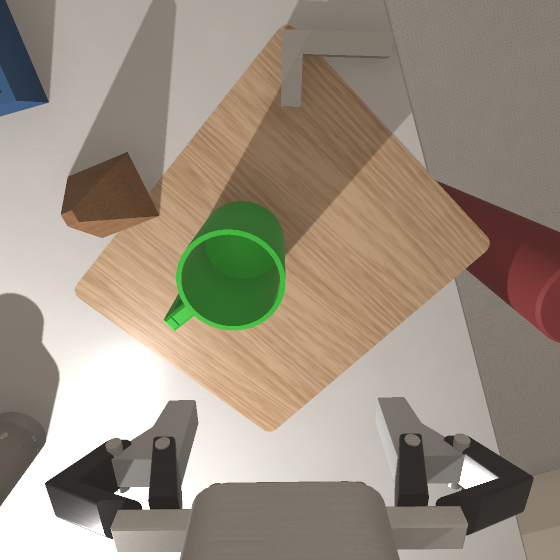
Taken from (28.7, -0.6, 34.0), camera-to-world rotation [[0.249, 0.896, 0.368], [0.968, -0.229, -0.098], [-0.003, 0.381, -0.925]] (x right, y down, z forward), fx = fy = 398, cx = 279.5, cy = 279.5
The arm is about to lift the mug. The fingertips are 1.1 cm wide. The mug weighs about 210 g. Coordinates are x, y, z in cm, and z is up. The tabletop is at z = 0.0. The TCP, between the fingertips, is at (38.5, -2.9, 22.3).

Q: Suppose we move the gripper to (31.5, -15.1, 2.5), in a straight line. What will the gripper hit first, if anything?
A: The mug
